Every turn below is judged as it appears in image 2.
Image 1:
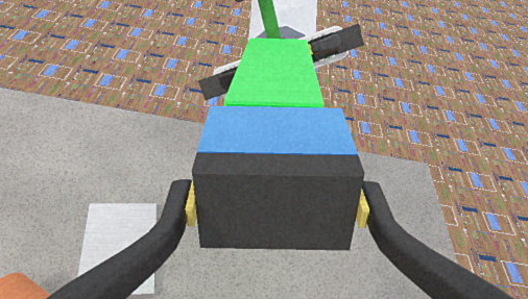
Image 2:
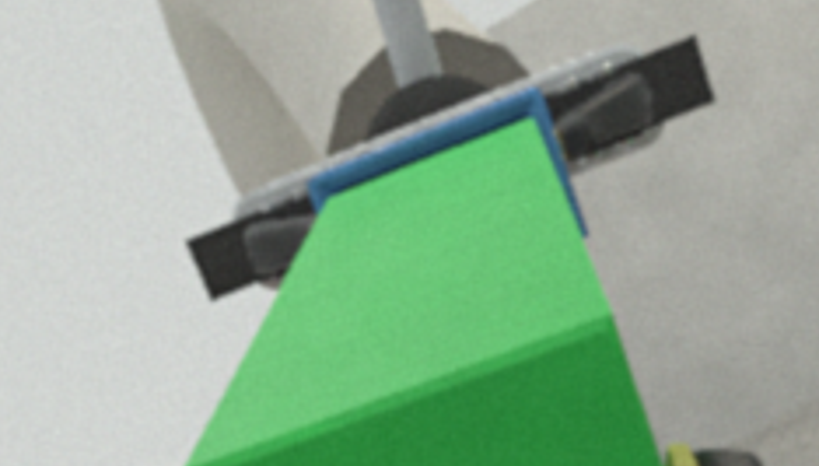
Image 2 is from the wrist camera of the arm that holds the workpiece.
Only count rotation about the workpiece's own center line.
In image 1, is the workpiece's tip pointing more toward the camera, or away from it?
Toward
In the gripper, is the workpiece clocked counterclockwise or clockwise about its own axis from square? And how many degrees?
Counterclockwise, 19.6 degrees
